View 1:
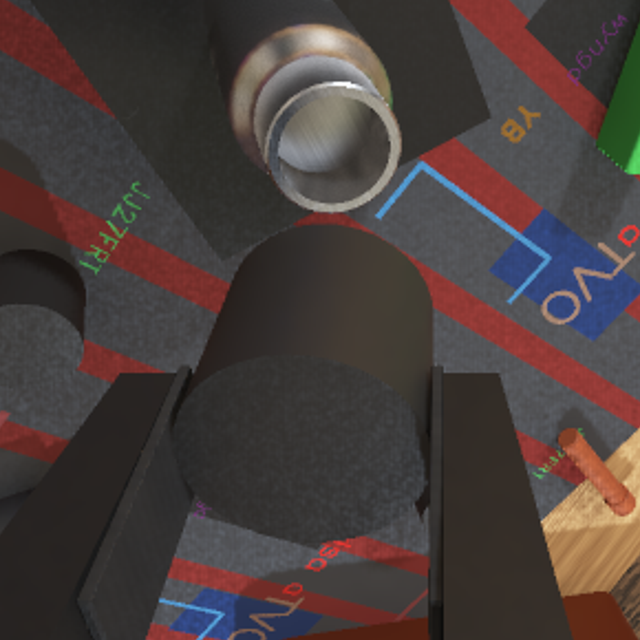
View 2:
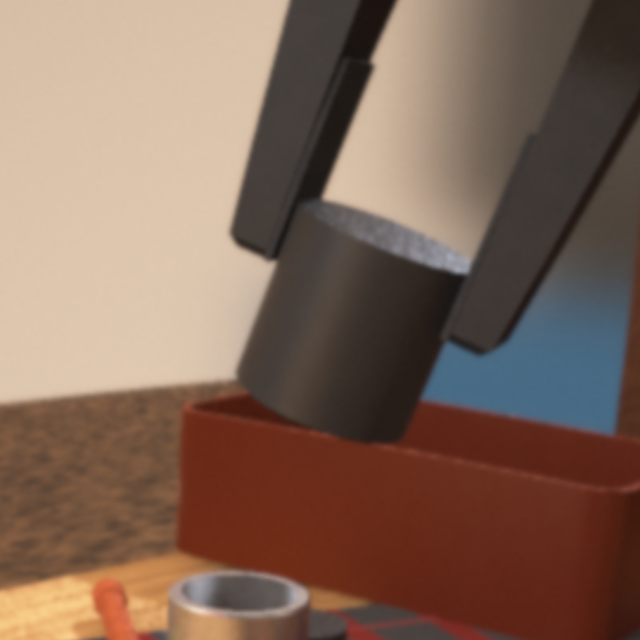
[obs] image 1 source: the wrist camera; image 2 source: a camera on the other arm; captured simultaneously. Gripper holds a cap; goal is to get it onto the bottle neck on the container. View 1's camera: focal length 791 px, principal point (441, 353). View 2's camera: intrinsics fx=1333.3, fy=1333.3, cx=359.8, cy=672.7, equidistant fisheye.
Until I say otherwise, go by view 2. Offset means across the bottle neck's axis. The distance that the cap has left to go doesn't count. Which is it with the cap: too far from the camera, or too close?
Too far from the camera, 6.3 mm.
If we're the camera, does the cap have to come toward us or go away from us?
toward us
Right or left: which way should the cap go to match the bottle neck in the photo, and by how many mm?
Left, 9.0 mm
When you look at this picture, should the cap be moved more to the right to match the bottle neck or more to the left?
left
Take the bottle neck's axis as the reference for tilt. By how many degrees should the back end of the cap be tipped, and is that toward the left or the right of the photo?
16°, toward the left.
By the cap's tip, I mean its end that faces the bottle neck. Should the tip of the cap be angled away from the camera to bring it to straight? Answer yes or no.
no
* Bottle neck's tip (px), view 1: (335, 152)
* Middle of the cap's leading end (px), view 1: (332, 314)
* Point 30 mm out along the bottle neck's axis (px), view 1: (393, 262)
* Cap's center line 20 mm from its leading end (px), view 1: (309, 426)
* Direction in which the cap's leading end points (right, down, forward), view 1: [0.00, -0.59, 0.81]
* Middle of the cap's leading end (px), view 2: (320, 402)
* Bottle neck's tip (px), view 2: (239, 592)
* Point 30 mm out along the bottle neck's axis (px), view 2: (253, 368)
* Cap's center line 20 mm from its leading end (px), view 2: (375, 265)
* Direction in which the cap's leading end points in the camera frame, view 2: [-0.36, 0.81, 0.45]
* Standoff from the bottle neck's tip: 25.1 mm
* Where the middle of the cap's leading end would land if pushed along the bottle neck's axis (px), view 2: (307, 582)
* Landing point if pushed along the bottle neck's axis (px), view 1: (295, 216)
